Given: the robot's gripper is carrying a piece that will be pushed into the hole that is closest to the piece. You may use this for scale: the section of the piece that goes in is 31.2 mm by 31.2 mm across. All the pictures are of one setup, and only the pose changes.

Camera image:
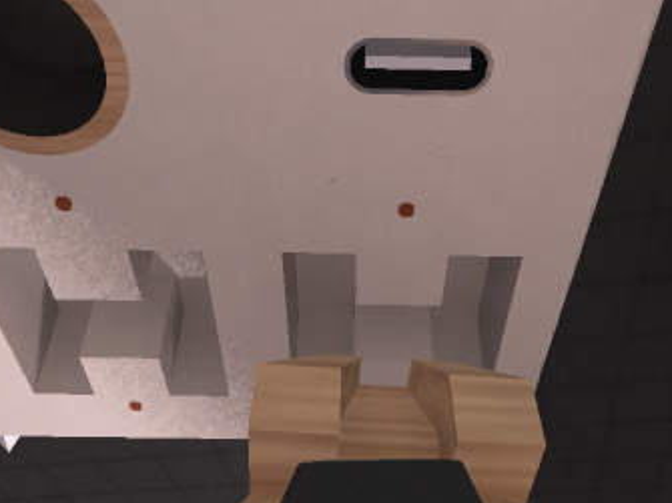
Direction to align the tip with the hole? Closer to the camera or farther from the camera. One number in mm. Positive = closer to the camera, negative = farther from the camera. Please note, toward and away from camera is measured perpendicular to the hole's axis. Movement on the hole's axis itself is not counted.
-0.3

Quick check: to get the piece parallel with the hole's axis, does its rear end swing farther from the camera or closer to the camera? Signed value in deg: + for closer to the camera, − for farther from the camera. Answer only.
-10

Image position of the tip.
(380, 403)

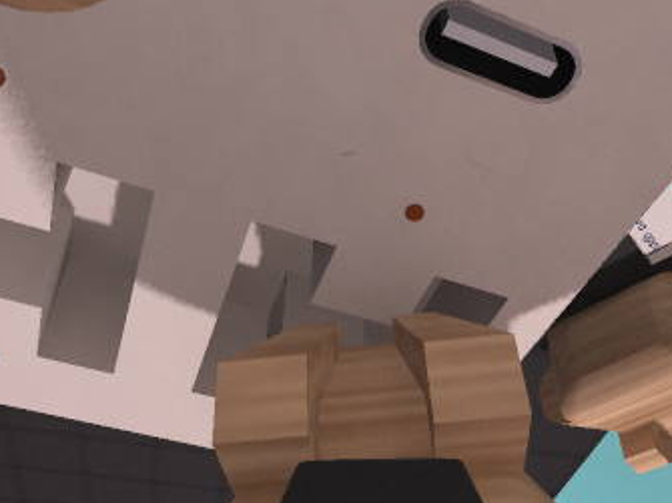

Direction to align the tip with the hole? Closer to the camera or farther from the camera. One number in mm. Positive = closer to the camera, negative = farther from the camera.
1.7

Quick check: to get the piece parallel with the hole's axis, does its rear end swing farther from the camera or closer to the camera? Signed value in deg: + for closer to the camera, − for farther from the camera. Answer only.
1

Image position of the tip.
(370, 361)

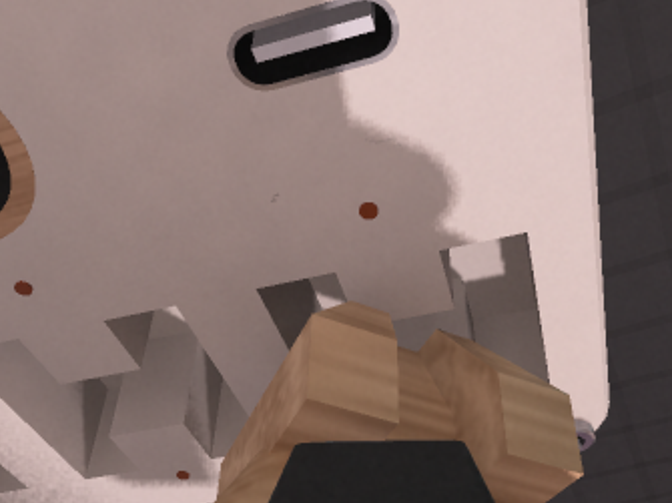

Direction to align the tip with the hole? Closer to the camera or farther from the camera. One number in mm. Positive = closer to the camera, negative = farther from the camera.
0.8

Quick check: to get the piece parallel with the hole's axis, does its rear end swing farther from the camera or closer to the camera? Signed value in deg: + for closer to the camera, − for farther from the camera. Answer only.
2

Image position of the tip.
(383, 359)

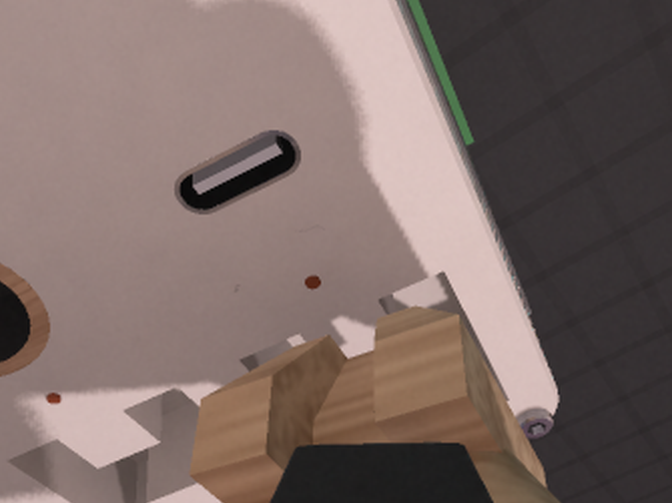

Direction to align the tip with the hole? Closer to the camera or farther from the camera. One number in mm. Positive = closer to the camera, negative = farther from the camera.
-14.5

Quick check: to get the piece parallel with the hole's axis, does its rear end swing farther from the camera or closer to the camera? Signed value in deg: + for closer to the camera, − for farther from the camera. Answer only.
1

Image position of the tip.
(381, 366)

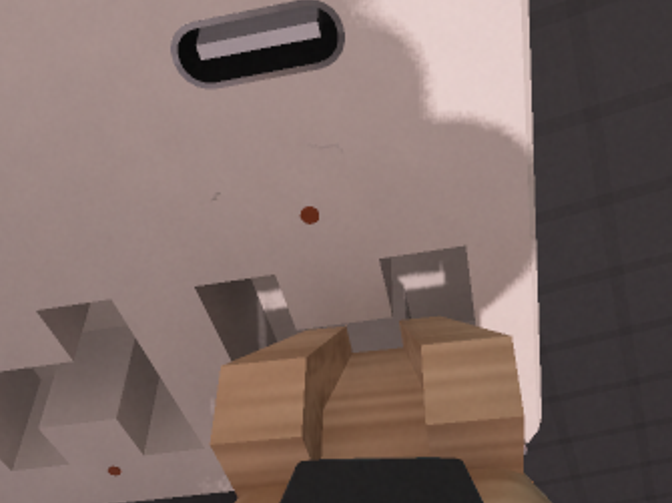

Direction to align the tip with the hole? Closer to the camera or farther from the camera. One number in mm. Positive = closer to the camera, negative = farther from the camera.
1.7

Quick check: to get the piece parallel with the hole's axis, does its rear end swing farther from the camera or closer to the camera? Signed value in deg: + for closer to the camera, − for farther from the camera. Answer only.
0

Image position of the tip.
(381, 366)

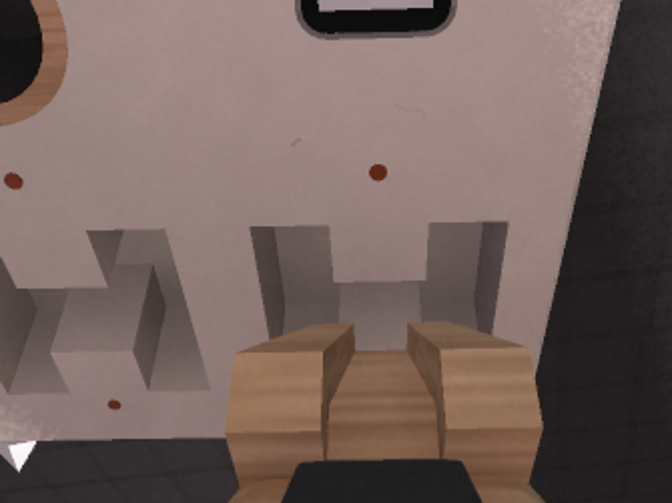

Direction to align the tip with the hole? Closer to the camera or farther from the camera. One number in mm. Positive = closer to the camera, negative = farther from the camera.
0.0

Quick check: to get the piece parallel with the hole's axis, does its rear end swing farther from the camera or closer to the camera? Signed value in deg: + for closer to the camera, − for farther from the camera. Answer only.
0

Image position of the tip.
(381, 366)

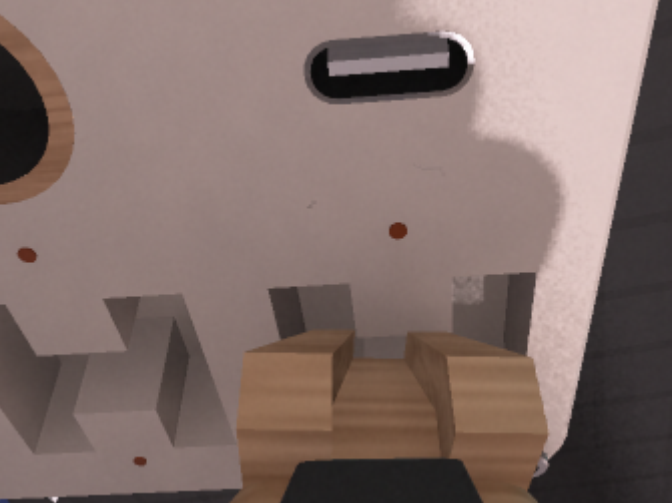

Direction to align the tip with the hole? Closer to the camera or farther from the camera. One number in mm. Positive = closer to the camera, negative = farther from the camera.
-0.3

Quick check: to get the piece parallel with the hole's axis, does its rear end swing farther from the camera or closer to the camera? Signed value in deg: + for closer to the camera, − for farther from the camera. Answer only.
-2

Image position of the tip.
(376, 375)

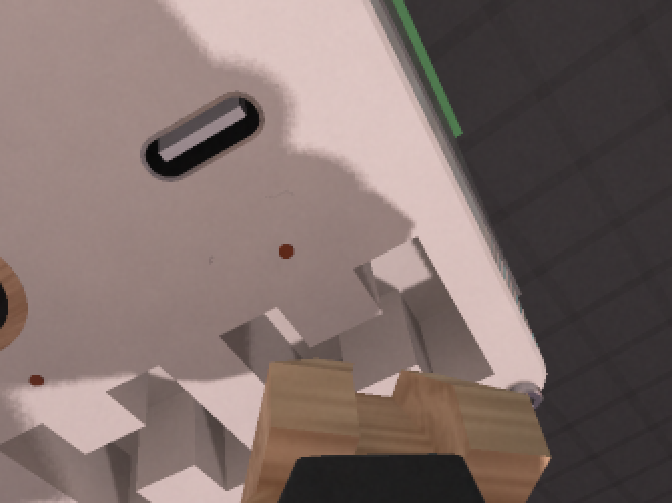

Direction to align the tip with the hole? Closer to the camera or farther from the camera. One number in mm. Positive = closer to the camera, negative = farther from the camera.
-2.5

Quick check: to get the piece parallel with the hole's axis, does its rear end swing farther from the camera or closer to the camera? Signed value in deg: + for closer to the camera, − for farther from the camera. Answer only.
-6

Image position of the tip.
(363, 410)
